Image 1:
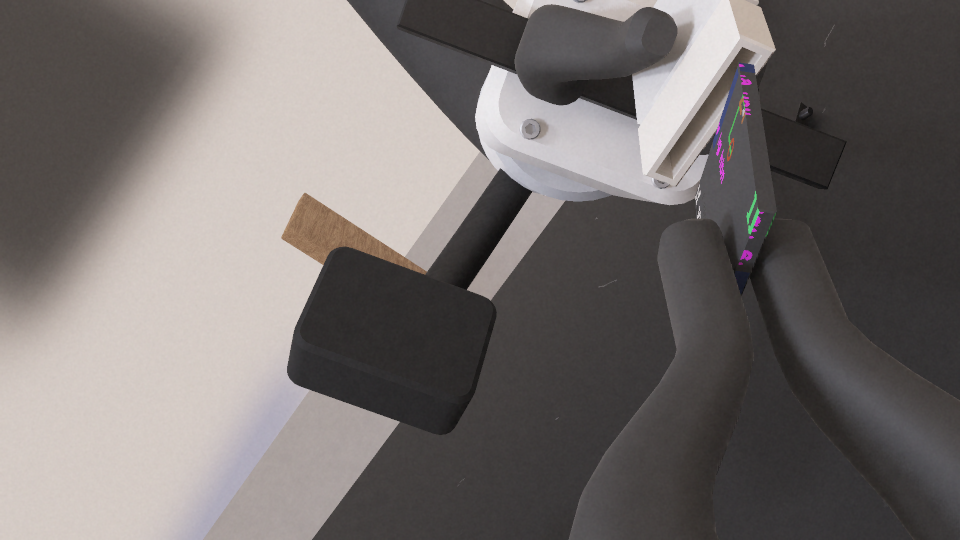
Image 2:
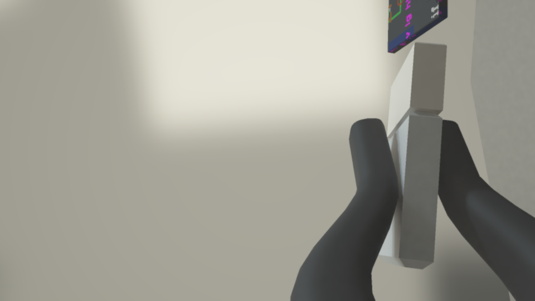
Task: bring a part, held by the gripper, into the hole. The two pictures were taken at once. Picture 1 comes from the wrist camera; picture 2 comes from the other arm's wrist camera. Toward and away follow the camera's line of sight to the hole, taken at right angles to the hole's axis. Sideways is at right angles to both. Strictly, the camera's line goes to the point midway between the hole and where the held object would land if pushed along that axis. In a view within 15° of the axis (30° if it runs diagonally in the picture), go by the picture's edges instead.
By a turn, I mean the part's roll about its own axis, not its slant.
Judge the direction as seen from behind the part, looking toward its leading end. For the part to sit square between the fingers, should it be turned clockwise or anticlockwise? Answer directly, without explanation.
anticlockwise
